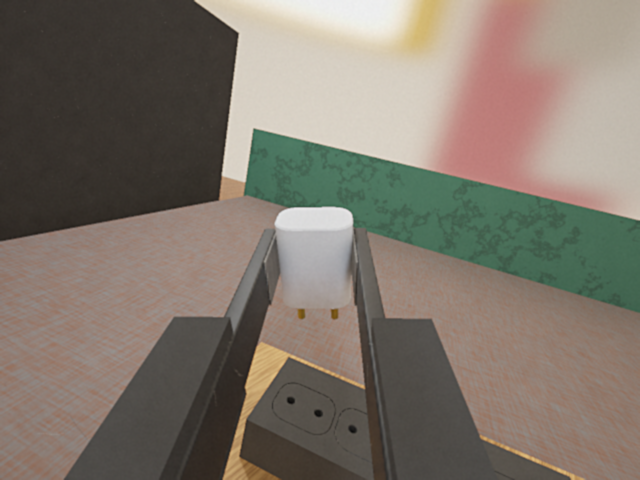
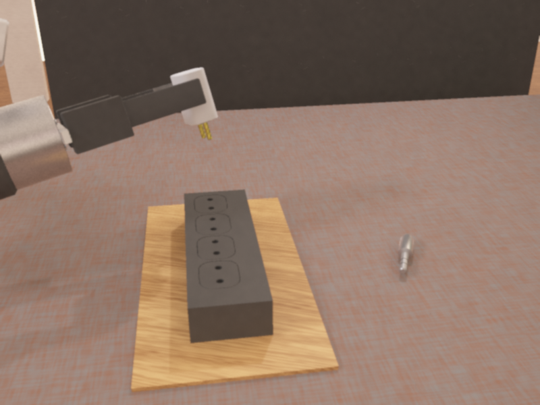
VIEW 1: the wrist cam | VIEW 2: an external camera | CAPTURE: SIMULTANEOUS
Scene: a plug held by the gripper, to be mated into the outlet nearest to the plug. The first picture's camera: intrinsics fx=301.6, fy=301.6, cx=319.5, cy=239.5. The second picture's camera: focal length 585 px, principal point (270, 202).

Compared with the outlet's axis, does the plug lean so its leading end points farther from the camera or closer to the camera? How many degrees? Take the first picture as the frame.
farther, 12°
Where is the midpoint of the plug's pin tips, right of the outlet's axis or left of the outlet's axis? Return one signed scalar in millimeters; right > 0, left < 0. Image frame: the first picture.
-5.7
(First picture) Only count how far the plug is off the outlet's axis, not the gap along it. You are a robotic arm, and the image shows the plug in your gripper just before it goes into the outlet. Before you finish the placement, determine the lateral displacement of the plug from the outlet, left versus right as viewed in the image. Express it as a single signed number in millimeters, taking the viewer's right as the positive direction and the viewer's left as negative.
-5.7 mm
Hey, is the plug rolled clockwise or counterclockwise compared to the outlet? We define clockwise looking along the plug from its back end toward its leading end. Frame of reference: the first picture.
counterclockwise
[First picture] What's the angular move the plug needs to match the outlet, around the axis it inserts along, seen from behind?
17 degrees clockwise
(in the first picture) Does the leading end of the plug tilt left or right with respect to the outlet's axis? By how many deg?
right, 12°
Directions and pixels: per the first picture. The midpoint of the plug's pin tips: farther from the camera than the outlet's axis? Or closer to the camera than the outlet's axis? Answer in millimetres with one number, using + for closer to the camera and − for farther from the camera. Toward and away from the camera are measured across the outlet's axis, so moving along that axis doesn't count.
-1.4
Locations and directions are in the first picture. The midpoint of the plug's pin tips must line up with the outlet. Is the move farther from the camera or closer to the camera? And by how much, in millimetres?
closer, 1.4 mm
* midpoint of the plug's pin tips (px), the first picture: (318, 317)
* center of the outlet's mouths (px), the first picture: (304, 406)
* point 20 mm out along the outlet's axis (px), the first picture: (311, 382)
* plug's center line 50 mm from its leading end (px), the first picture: (315, 240)
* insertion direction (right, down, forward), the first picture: [-0.22, 0.93, 0.31]
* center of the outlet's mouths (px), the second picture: (210, 203)
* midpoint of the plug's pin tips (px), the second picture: (207, 138)
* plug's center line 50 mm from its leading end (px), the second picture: (190, 85)
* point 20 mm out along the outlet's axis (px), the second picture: (209, 184)
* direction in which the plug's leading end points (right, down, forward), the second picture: [0.26, 0.92, 0.29]
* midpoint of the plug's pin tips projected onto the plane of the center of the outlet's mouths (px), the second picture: (210, 201)
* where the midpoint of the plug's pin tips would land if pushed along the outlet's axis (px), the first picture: (296, 402)
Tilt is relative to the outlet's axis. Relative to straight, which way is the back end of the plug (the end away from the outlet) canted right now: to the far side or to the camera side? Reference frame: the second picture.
Far side
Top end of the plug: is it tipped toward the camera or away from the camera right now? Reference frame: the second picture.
away
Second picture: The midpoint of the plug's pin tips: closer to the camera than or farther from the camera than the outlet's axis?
farther
